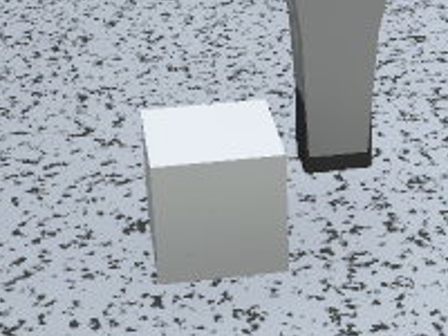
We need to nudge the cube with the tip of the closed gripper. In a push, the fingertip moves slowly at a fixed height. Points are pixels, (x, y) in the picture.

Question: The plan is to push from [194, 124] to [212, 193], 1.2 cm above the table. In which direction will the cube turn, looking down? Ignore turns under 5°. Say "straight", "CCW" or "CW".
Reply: straight
